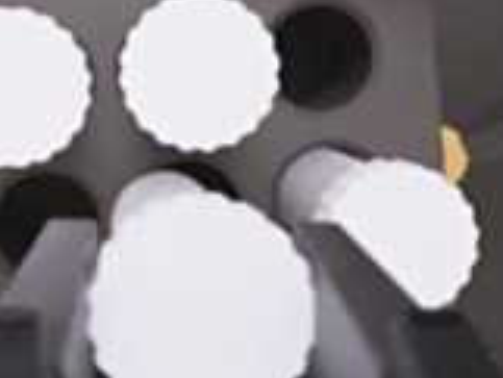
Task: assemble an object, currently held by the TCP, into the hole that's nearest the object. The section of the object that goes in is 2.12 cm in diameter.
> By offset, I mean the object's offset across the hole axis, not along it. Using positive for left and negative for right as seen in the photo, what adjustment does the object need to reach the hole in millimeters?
-6 mm
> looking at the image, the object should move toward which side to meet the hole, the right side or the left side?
the right side
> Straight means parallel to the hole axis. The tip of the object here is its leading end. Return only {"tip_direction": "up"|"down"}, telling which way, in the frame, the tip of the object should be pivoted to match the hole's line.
{"tip_direction": "up"}
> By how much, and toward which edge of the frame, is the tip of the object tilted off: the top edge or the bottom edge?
2° toward the bottom edge
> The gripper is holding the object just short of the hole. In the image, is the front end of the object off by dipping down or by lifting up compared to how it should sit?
down
